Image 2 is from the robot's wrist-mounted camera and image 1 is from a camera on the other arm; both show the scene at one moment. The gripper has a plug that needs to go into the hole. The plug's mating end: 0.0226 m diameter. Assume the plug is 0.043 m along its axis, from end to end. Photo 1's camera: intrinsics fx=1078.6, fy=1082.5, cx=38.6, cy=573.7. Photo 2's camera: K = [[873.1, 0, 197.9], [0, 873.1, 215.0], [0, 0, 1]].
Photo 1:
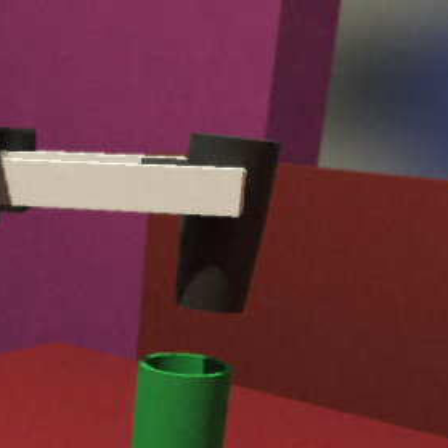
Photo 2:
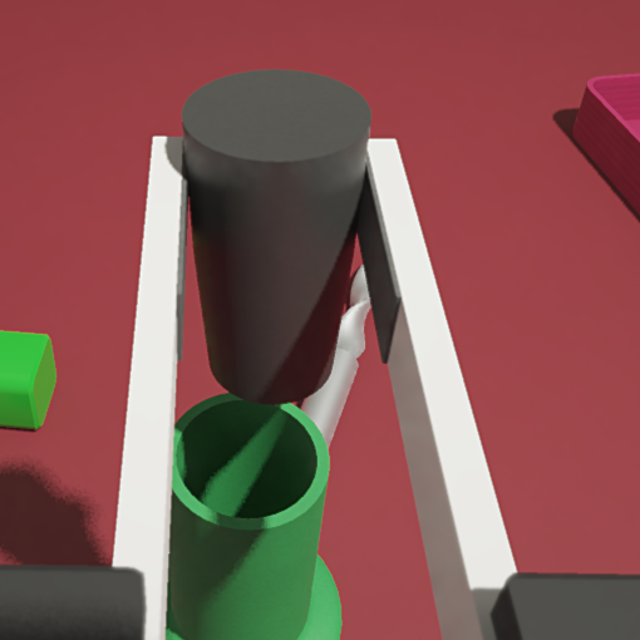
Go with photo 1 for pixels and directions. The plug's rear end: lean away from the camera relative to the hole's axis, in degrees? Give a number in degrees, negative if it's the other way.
1
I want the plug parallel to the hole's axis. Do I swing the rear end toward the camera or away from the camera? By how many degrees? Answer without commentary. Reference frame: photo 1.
toward, 1 degree
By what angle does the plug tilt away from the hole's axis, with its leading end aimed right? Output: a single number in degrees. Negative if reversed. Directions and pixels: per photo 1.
-3
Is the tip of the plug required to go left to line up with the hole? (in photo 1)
yes
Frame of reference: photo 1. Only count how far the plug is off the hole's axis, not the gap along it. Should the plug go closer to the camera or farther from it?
Farther
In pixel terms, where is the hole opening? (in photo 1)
[185, 364]
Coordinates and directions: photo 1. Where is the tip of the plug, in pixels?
[209, 305]
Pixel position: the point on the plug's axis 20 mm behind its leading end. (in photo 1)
[221, 230]
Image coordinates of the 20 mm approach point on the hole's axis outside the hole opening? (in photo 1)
[192, 293]
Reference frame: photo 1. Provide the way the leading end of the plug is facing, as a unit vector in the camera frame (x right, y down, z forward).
[-0.10, 0.91, 0.41]
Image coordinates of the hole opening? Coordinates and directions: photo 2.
[246, 455]
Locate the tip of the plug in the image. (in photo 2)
[270, 357]
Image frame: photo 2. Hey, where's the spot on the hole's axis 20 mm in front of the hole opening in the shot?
[250, 373]
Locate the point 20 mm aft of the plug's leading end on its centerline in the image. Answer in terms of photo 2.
[272, 256]
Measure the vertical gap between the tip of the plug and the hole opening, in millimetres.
17.7 mm
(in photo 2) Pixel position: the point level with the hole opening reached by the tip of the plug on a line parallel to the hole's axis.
[265, 429]
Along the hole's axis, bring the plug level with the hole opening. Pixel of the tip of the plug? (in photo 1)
[202, 369]
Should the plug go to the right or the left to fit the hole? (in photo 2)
It should go to the left.
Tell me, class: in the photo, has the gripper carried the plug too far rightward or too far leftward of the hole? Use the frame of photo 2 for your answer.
It has carried it too far rightward.
